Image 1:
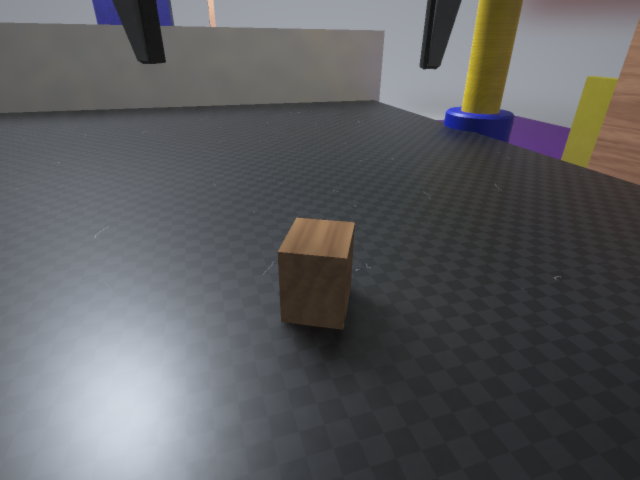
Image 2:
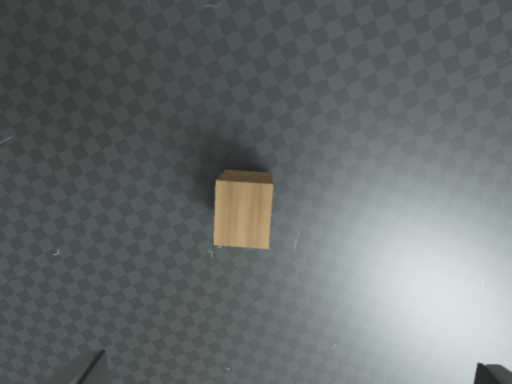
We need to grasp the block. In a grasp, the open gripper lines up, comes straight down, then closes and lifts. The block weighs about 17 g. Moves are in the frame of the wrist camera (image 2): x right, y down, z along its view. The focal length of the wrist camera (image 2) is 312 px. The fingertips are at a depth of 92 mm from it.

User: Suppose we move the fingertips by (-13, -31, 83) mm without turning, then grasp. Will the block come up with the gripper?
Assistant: Yes

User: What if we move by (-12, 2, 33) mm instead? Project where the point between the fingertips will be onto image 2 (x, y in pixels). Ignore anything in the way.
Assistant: (247, 329)

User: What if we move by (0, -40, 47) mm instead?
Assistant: (276, 221)
